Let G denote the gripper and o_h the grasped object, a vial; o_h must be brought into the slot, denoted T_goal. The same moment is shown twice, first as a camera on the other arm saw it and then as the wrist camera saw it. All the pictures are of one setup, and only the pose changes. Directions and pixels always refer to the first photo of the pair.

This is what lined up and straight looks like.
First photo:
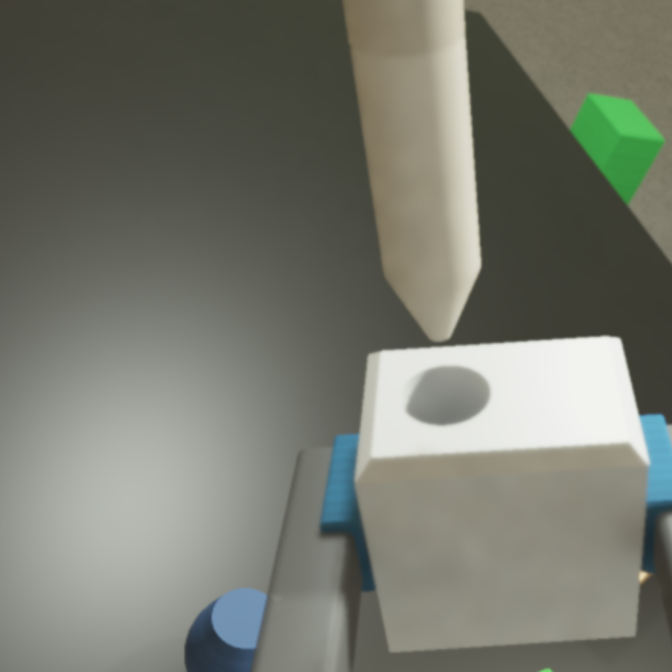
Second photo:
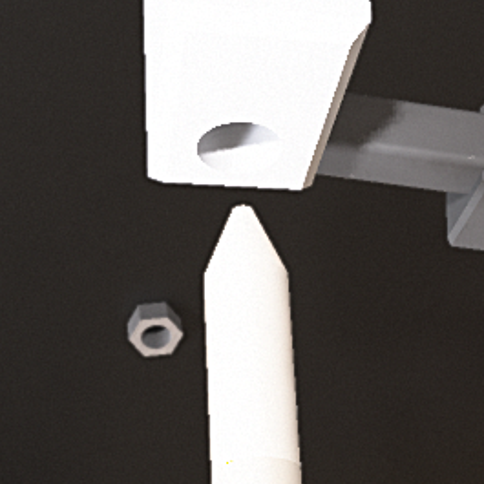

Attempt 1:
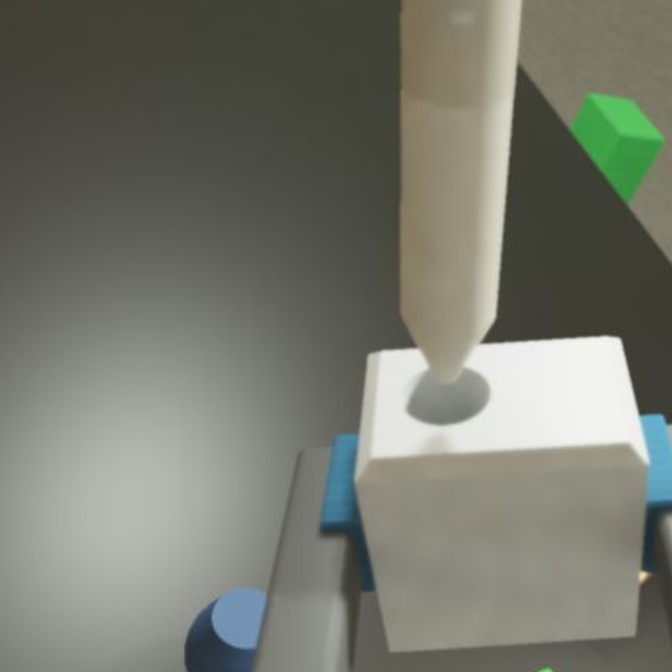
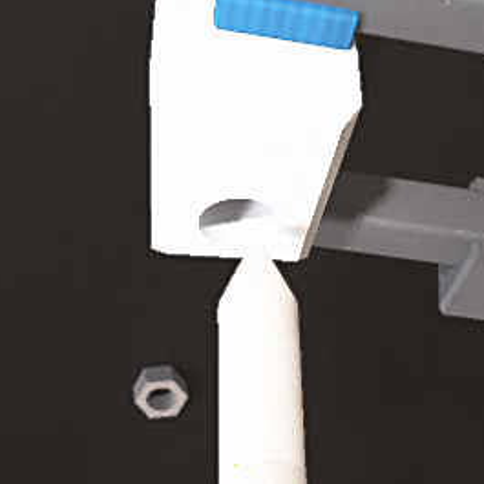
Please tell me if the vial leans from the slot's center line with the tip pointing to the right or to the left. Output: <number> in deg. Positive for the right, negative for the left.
-7
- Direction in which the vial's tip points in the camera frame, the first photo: [-0.07, 0.81, 0.58]

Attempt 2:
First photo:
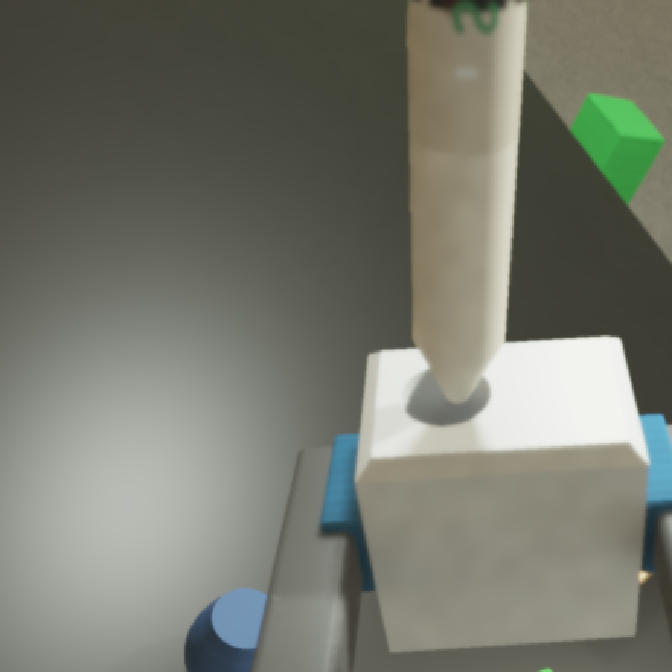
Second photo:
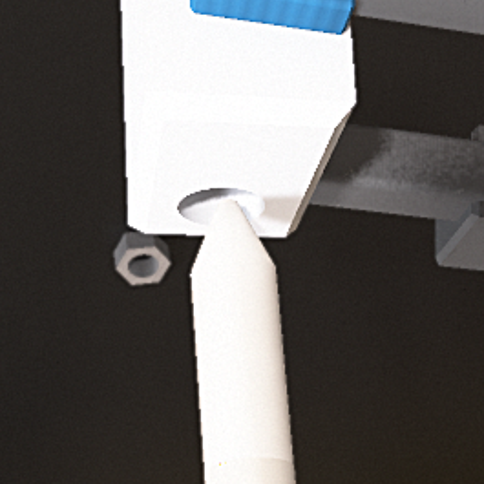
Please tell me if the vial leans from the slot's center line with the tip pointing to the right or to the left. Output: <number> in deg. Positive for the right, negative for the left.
-5
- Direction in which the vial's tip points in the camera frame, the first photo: [-0.05, 0.78, 0.62]

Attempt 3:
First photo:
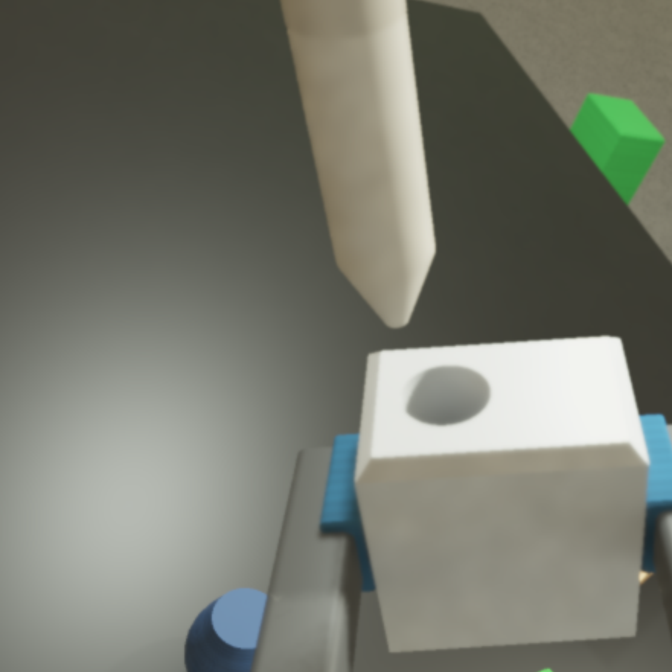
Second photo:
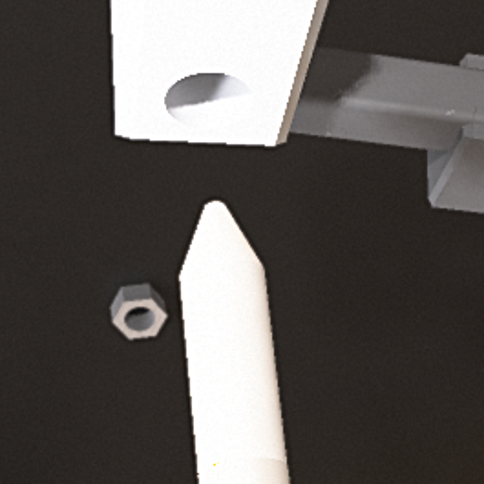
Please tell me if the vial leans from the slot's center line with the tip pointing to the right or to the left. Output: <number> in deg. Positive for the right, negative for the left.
1
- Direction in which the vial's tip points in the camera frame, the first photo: [0.05, 0.76, 0.65]

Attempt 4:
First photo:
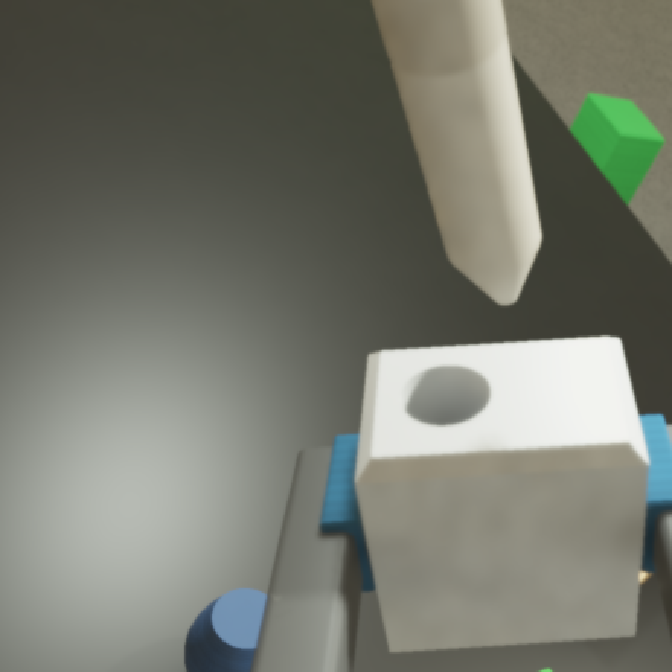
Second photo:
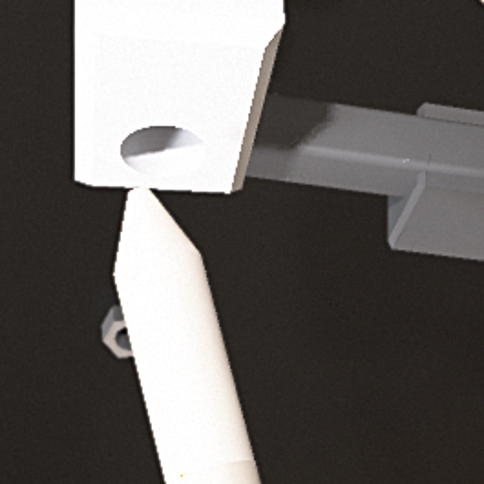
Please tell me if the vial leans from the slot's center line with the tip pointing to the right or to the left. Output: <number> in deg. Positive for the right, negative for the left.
7
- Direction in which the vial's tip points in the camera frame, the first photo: [0.15, 0.61, 0.77]
